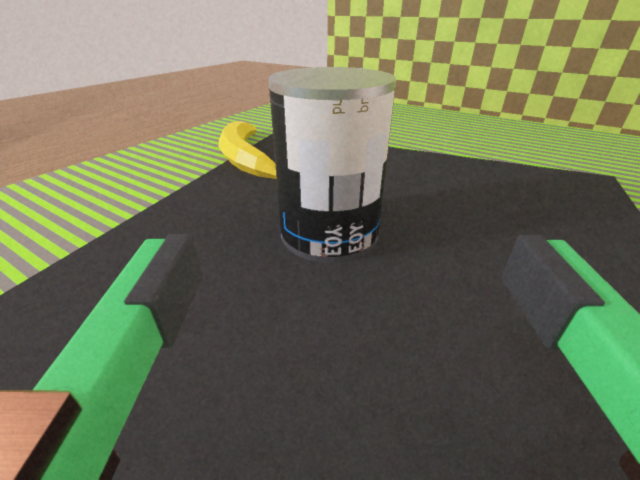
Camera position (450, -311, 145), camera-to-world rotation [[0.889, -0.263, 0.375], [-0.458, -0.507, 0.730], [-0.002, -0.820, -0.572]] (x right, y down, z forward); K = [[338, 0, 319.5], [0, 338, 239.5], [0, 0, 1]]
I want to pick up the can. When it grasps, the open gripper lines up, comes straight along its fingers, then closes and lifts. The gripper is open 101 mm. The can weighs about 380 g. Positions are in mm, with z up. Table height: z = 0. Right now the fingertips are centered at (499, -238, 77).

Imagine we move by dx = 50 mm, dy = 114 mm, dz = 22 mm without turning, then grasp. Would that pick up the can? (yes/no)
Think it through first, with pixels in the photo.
Open fingertips: (239, 99) and (410, 98)
Their height above the table: 99 mm
Way in: clear.
The fingers overlap it by 31 mm from their tips.
Width at the pads: 72 mm
Once gripped, the pads press on it about 10° from head-on.
Weight: about 380 g
Center of mass: (330, 165)
The pads can hold that.
Answer: yes

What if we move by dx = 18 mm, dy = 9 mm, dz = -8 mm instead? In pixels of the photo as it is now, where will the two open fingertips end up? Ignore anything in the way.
(245, 248) and (513, 248)

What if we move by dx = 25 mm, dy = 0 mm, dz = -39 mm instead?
(279, 313) and (519, 314)
